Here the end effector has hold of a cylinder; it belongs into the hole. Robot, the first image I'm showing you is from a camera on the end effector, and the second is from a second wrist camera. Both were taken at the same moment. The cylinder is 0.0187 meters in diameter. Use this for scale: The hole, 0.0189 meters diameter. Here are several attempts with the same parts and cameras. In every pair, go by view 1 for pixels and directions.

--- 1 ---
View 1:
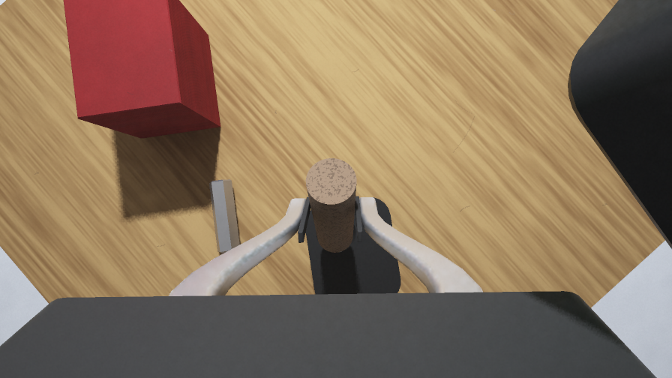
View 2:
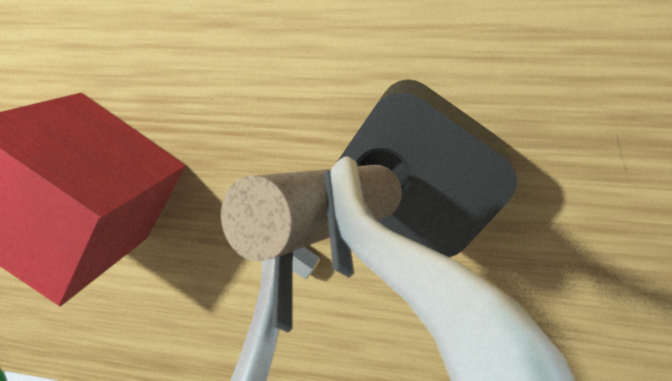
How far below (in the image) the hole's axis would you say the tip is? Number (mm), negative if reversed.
0.0

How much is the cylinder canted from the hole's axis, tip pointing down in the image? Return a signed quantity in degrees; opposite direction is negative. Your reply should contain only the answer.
22
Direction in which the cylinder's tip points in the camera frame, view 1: [0.01, 0.40, 0.92]

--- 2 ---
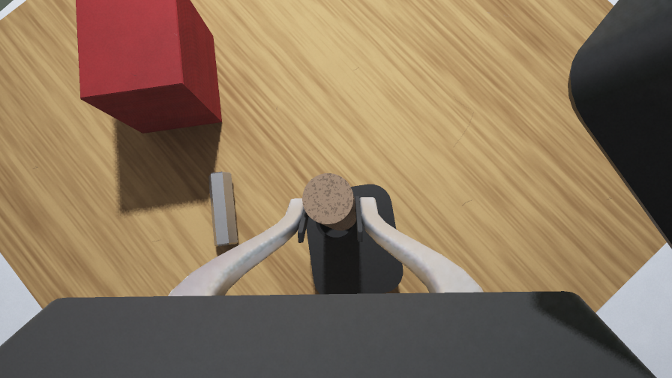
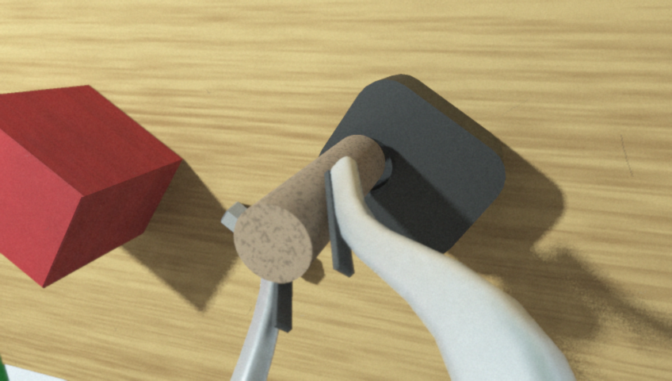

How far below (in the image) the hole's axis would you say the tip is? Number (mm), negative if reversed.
-3.2

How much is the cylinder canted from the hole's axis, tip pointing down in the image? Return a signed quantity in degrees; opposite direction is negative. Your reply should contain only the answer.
0
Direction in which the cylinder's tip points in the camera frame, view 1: [0.07, 0.14, 0.99]

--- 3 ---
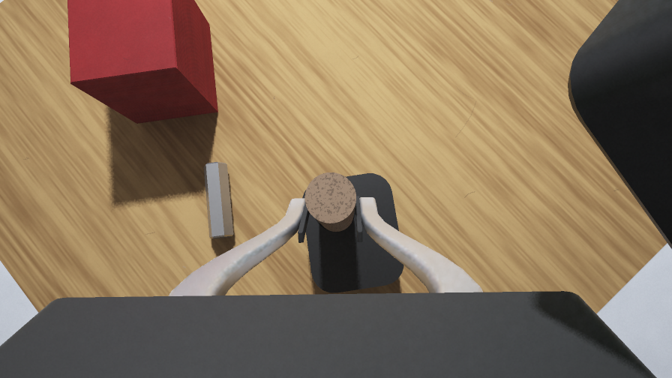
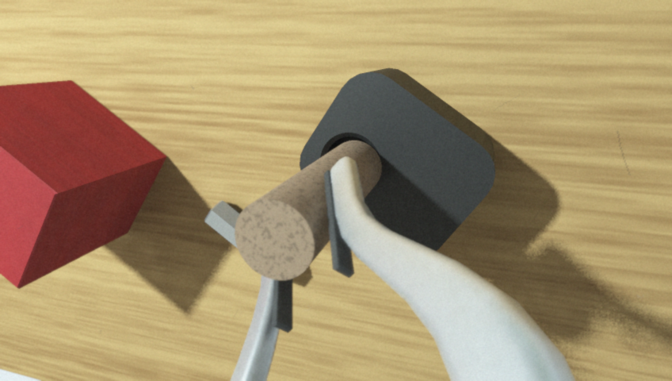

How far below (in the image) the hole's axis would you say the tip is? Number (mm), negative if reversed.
2.1

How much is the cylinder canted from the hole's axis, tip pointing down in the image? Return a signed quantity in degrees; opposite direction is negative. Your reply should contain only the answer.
0
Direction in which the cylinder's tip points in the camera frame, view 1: [0.02, 0.15, 0.99]
